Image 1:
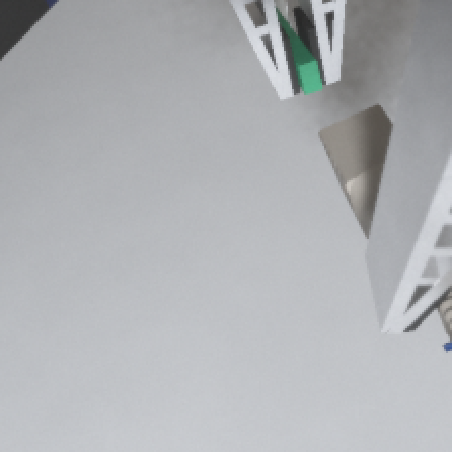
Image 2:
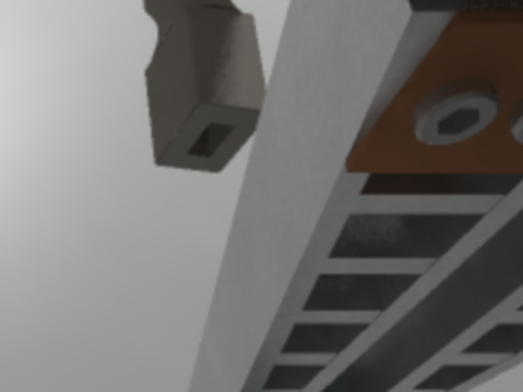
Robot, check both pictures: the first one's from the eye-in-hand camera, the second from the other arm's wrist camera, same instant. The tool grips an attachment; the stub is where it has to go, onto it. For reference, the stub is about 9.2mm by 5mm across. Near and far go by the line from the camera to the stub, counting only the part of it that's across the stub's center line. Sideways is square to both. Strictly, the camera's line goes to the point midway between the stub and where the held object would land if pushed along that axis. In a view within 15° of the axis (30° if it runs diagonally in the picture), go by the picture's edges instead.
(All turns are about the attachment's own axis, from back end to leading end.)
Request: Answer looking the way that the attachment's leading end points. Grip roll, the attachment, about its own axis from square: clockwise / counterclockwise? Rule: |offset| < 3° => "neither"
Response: Counterclockwise
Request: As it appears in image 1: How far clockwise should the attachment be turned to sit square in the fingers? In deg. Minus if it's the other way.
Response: 28.1
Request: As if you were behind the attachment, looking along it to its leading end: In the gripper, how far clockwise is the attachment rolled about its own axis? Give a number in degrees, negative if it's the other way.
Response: -28.1
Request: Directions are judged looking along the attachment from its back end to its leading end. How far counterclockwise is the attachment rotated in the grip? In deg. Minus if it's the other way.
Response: 28.1
